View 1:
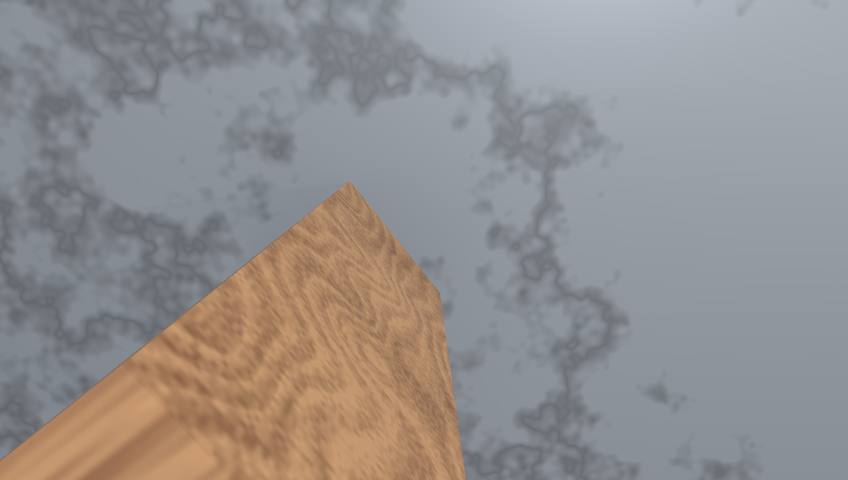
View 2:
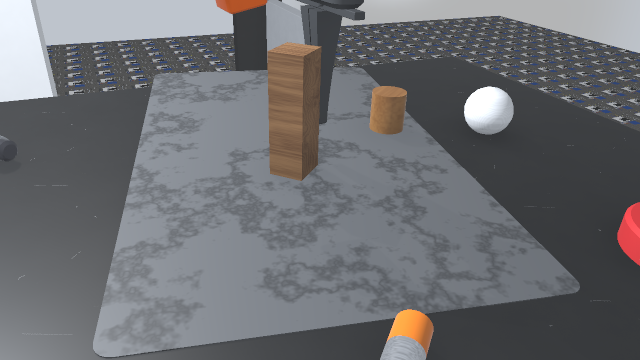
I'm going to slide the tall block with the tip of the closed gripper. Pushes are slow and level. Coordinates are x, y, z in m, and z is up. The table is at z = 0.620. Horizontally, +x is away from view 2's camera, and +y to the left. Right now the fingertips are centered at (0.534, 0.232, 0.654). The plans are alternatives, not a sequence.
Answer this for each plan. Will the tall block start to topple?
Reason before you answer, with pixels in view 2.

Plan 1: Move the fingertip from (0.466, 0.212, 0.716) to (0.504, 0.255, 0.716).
Center of mass: (294, 112)
Path: (346, 78) to (292, 63)
The push is 0.096 m up, and the edge of the base is 0.017 m past the center of mass.
Tipping takes table friction over about 0.2, and most tables have more.
Answer: Yes.

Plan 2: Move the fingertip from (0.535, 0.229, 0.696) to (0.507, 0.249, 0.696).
Center of mass: (294, 112)
Path: (323, 76) to (299, 85)
The push is 0.076 m up, and the edge of the base is 0.019 m past the center of mass.
Tipping takes table friction over about 0.2, and most tables have more.
Answer: Yes.
